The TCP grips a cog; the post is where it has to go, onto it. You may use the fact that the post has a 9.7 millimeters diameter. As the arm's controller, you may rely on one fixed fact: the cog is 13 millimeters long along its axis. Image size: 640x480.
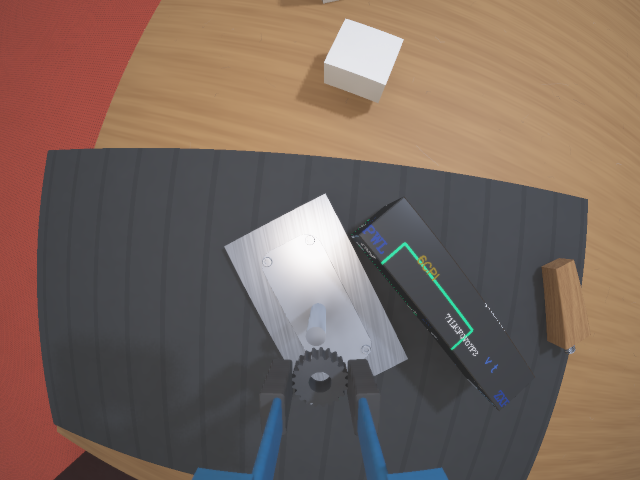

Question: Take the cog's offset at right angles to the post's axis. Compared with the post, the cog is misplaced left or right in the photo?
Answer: Right

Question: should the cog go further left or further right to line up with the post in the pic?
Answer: further left

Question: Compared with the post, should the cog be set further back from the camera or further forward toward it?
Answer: Further forward

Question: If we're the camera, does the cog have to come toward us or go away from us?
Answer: toward us
